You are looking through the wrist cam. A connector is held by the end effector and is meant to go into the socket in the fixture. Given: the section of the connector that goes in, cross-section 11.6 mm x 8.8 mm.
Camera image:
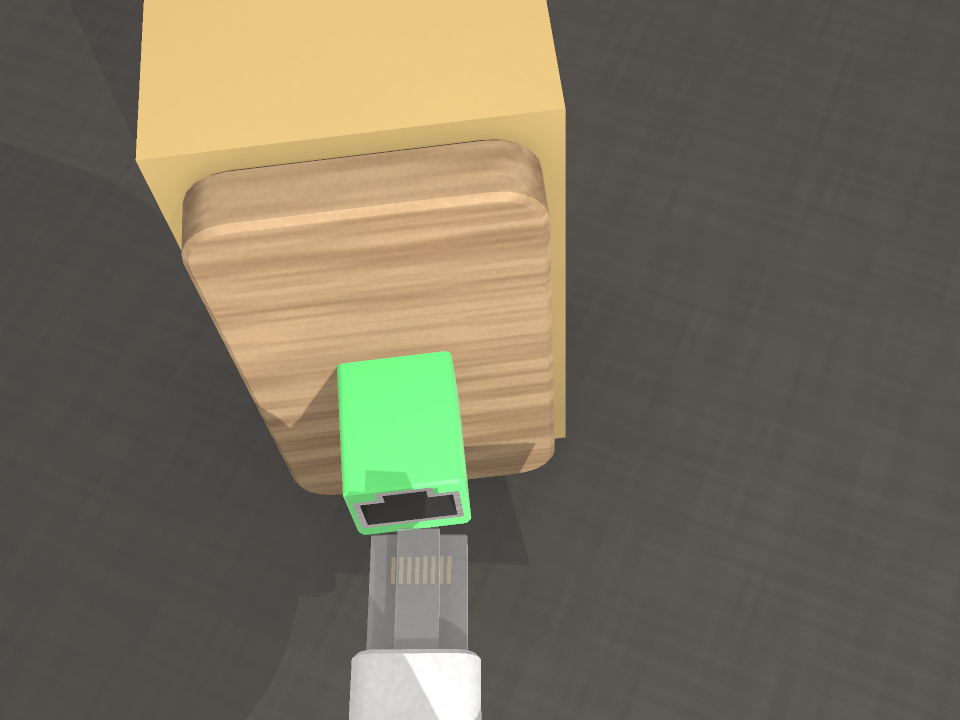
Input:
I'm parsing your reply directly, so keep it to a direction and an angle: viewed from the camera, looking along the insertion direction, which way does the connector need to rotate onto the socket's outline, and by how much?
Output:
counterclockwise 4°
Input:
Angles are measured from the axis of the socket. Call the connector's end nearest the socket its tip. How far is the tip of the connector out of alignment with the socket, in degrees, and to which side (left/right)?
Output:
5 degrees, right
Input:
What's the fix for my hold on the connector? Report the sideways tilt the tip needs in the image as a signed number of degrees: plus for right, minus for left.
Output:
-5°
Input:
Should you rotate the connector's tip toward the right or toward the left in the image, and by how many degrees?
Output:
Toward the left, 5°
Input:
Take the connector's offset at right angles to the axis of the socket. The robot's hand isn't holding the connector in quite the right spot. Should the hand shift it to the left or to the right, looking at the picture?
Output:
It should shift it to the left.
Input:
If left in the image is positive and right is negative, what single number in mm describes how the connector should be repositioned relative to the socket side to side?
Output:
+1.1 mm
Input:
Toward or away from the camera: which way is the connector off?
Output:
Toward the camera
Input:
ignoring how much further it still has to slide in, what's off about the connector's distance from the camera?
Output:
it's too close
